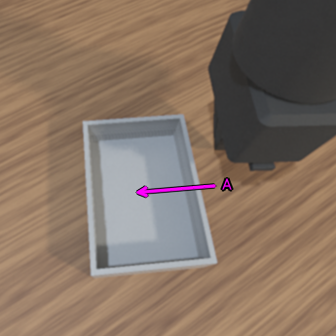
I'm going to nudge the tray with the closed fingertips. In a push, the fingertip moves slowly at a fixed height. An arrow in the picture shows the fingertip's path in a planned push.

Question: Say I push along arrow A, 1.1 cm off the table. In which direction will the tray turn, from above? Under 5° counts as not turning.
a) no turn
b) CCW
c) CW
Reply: a
